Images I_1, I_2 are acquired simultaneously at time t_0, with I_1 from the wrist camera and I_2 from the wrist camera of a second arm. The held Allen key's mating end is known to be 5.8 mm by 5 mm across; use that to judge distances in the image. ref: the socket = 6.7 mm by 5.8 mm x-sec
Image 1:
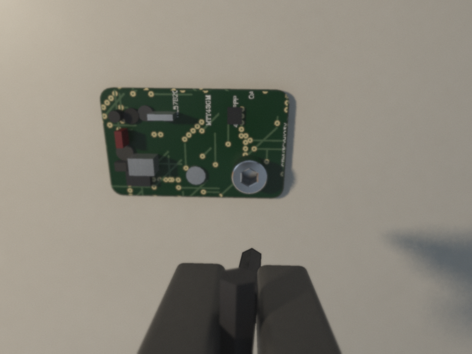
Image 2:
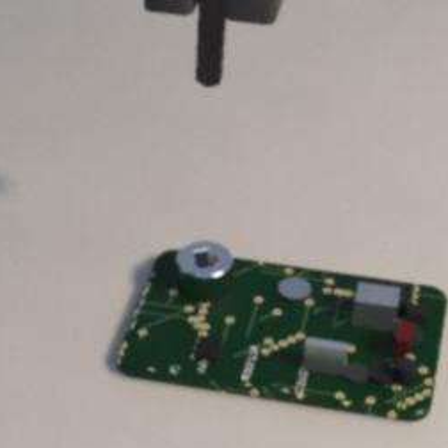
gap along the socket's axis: 40.1 mm
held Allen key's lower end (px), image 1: (251, 257)
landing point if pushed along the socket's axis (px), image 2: (210, 237)
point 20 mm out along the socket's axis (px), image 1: (250, 199)

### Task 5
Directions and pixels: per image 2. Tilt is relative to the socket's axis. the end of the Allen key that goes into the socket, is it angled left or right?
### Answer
left

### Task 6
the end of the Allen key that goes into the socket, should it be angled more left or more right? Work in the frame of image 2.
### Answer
right
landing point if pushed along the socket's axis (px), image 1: (249, 196)
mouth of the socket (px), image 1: (249, 177)

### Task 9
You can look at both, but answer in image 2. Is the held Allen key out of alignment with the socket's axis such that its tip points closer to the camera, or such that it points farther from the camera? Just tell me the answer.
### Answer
farther

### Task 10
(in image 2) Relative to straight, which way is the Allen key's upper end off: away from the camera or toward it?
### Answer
Its upper end is off toward the camera.
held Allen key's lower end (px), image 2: (208, 79)
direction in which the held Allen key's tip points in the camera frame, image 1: [0.12, -0.16, 0.98]
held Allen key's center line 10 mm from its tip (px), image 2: (210, 39)

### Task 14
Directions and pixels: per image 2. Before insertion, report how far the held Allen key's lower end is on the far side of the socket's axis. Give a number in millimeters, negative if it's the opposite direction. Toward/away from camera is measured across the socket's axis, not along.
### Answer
7.4
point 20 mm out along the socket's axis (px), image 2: (203, 183)
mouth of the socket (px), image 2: (204, 257)

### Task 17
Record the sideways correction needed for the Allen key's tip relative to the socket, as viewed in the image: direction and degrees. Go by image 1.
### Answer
Left, 4.7°

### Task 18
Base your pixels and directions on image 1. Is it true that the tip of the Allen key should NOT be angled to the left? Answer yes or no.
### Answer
no

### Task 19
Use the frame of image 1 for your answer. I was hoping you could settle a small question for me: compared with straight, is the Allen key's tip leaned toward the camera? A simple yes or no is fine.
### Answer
No
